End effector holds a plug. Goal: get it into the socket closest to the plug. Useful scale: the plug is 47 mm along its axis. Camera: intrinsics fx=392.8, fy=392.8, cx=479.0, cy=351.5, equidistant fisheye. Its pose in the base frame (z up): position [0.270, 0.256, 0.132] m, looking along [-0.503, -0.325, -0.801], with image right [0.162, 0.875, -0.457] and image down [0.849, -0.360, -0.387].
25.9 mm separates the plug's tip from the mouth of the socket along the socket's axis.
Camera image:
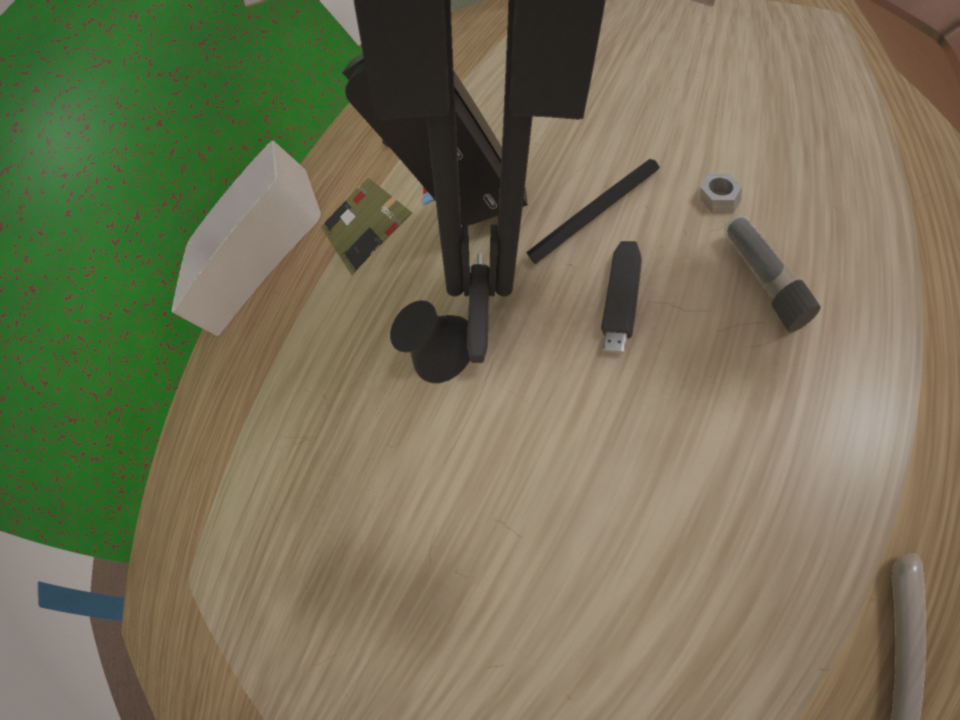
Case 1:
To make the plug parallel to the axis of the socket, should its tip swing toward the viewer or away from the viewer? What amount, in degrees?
Away, 1 deg
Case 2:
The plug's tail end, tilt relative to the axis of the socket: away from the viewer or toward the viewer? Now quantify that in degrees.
Away, 1 deg
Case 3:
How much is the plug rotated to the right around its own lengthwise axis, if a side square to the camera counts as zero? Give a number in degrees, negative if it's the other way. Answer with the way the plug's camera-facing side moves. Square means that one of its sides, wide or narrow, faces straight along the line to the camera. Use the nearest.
-1
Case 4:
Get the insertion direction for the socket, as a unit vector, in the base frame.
[-0.98, 0.18, 0.00]
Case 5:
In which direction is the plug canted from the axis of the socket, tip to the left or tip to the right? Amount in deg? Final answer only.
Right, 1 deg
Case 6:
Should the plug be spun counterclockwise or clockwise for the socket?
Counterclockwise
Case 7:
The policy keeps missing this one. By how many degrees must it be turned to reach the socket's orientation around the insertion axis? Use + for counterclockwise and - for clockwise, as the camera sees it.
27°
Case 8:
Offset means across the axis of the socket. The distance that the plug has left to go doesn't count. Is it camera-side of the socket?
No.
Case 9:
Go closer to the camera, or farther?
Closer.
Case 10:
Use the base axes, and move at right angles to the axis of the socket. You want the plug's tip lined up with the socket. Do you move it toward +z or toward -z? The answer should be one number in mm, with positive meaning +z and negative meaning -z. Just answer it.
+6.5
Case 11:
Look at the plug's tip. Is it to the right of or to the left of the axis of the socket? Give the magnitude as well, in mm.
Left, 4.7 mm
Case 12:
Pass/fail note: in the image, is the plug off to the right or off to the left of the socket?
Off to the left
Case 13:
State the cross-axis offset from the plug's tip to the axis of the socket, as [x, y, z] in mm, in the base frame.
[1.5, 8.3, 6.5]
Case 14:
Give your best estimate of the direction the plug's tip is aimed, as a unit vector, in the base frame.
[-0.98, 0.21, 0.00]
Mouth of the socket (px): (490, 201)
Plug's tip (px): (480, 258)
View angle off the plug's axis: 51 deg
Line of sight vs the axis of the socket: 42 deg
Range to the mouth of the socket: 18.0 cm
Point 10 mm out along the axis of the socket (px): (490, 216)
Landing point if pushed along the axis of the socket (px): (480, 216)
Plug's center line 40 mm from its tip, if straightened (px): (480, 342)
